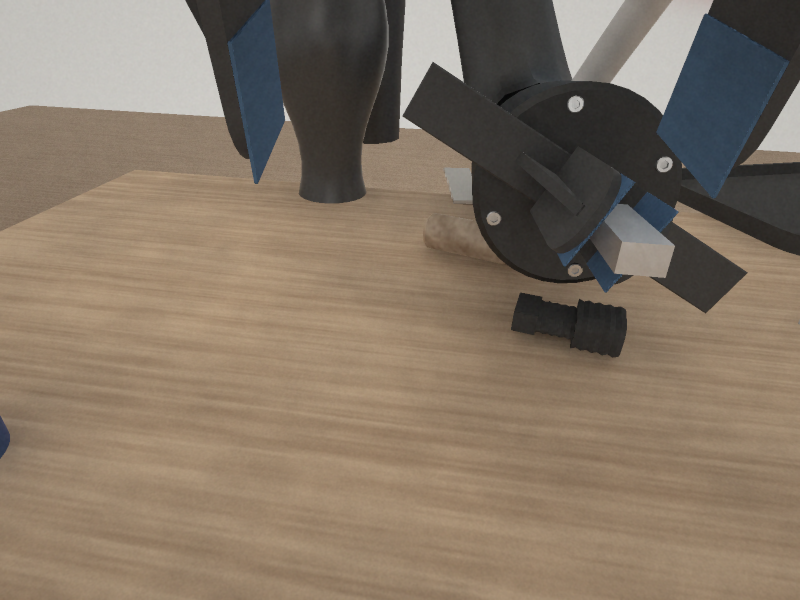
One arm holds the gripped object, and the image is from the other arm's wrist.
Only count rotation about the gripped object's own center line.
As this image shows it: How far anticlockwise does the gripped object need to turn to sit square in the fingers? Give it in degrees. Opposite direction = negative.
-28
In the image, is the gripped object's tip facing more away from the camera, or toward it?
toward
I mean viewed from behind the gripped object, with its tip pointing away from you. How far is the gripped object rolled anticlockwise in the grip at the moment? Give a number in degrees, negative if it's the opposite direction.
-28
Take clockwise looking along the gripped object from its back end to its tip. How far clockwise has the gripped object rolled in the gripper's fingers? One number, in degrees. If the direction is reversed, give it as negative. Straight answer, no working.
28
